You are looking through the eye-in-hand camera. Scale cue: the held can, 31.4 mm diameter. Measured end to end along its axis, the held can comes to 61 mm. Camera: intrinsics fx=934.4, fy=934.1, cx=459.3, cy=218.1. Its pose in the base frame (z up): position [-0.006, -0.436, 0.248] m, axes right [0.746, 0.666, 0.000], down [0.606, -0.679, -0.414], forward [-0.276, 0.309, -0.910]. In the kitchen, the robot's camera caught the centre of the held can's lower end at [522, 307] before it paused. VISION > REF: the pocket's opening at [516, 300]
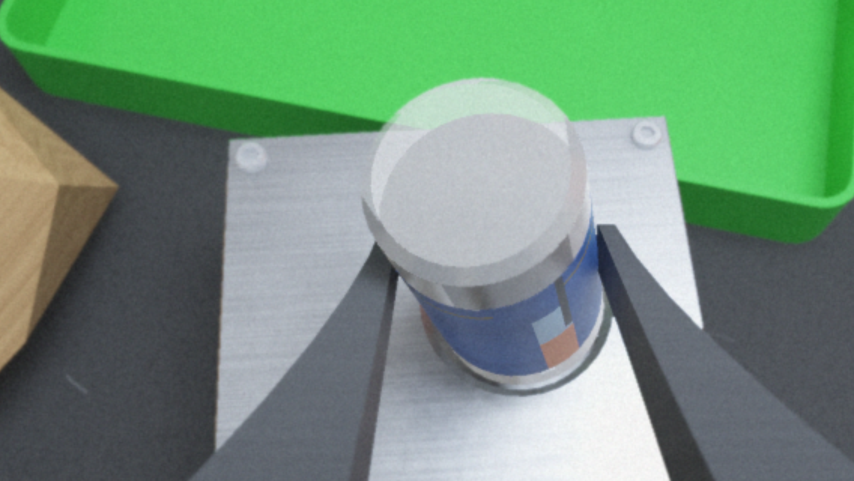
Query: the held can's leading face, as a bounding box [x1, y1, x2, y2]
[453, 241, 593, 376]
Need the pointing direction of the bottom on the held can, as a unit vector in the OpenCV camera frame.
[0.18, 0.39, 0.91]
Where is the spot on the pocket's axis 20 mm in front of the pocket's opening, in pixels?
[522, 265]
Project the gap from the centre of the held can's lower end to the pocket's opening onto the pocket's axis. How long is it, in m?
0.0120 m
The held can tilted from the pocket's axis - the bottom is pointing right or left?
right
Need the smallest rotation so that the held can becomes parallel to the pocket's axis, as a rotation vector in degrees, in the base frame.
[-8, 7, 0]
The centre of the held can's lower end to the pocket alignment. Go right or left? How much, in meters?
left, 0.0013 m
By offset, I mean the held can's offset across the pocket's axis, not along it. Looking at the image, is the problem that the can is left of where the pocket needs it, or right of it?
It's right of it.
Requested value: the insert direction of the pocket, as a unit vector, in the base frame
[0.00, 0.00, -1.00]
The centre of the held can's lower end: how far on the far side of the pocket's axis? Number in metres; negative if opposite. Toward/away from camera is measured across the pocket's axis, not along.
-0.0054
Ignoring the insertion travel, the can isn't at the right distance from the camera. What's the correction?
Move it farther from the camera.
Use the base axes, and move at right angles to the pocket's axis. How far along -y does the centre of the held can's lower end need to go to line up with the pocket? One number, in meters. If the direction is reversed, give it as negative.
-0.0040
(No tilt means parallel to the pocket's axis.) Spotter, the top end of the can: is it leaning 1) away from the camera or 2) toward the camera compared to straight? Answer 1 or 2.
2
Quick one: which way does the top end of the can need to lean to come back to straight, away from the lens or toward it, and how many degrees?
Away from the lens, 3°
